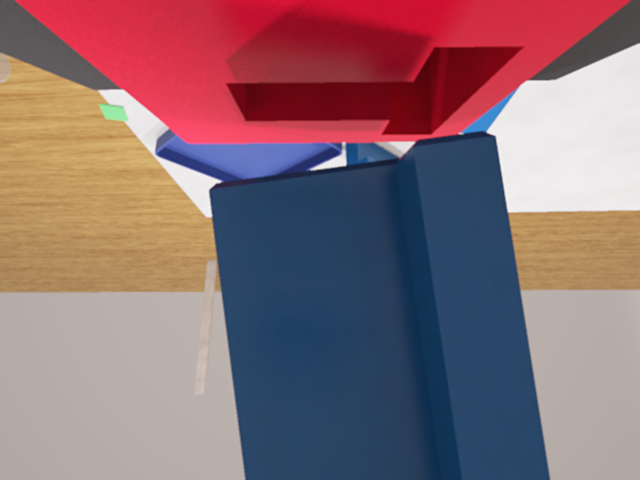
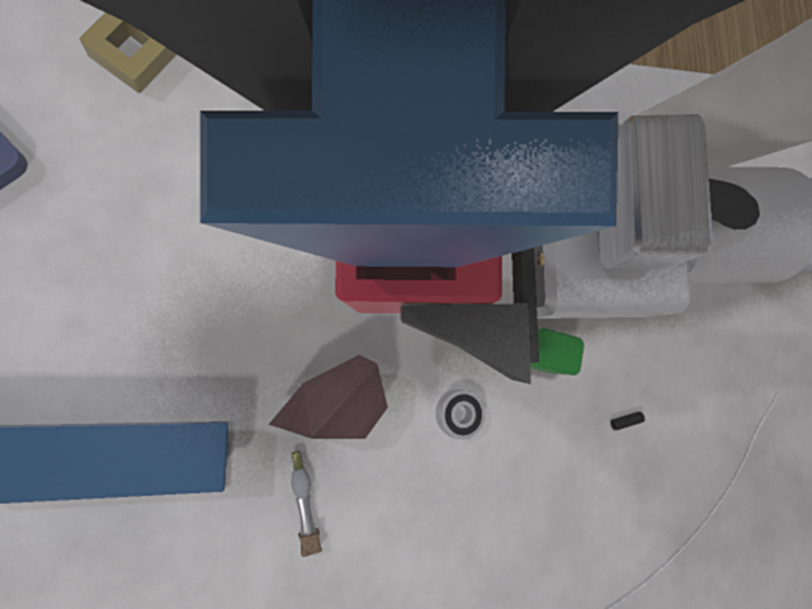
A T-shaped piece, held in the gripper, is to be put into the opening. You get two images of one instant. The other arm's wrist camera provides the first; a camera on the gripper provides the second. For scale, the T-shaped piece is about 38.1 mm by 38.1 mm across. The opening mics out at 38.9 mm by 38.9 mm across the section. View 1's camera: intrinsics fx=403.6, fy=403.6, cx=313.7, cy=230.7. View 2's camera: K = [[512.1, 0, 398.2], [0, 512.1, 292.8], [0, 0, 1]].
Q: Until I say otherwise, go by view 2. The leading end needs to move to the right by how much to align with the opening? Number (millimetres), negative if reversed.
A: 0

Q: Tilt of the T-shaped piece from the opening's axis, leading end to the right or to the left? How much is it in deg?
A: 0°

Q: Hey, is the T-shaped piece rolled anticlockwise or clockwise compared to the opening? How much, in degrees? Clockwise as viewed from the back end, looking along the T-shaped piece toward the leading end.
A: 0°

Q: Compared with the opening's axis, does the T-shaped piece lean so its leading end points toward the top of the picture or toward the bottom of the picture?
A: Up

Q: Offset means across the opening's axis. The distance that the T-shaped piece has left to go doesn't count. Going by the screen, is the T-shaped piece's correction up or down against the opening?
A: The correction is down on the screen.

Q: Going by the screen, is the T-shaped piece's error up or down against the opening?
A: The error is up on the screen.

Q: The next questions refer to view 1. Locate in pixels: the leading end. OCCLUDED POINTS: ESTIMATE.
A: [332, 175]

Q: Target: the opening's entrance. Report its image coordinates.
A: [351, 103]

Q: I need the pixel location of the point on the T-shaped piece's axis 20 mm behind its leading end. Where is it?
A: [349, 293]

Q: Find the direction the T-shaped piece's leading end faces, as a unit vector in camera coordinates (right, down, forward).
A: [-0.14, -0.99, 0.04]

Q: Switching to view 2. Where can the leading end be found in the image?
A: [407, 214]

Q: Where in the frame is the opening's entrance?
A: [406, 230]

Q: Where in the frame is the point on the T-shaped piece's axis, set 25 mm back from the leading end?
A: [407, 204]

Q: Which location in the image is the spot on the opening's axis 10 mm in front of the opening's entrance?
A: [406, 224]

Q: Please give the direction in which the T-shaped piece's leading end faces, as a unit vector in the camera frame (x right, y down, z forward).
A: [0.02, -0.03, 1.00]

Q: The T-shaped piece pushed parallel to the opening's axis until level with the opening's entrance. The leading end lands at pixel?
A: [406, 222]

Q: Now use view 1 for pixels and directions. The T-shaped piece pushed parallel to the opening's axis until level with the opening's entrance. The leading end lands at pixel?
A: [331, 103]
